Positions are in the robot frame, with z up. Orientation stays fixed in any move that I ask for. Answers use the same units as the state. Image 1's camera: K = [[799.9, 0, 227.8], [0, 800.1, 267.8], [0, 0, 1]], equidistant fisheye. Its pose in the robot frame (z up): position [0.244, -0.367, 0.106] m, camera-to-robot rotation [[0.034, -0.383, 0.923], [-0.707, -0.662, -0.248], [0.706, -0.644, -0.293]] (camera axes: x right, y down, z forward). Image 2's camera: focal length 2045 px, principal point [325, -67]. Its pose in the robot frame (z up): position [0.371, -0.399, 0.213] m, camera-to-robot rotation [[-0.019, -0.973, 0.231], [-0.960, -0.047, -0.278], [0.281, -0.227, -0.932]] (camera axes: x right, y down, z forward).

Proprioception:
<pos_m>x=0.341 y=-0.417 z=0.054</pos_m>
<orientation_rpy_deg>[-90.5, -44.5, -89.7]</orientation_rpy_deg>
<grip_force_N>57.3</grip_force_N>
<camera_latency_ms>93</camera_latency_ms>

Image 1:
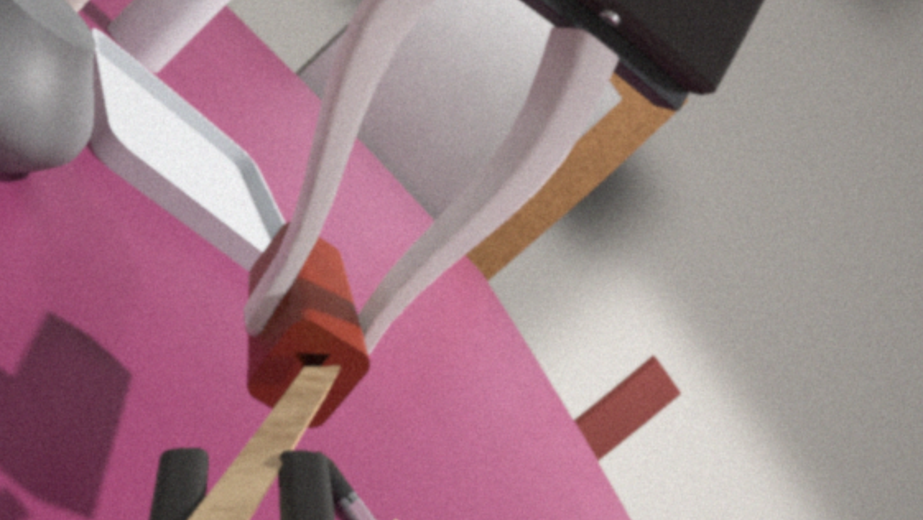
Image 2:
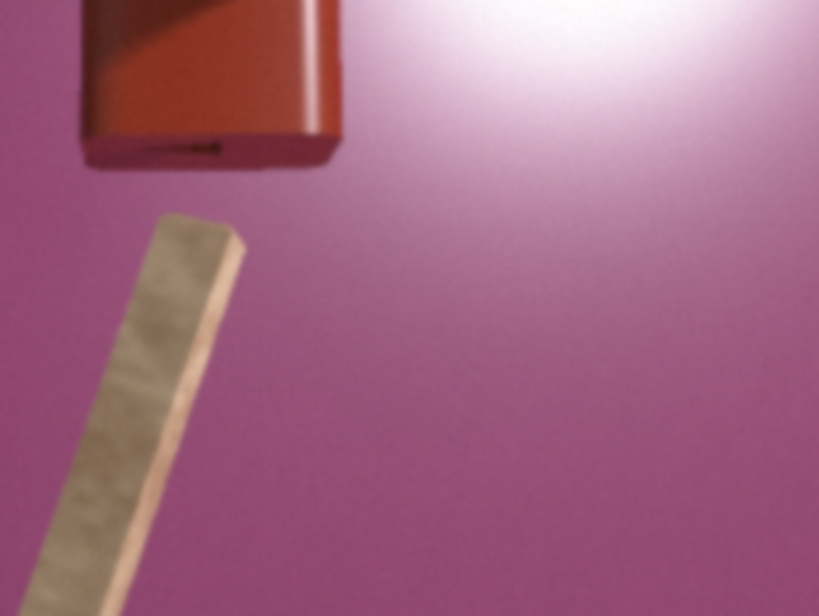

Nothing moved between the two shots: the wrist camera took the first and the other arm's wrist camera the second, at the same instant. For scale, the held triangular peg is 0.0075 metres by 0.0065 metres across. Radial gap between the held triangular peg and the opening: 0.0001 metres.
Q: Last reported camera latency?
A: 93 ms
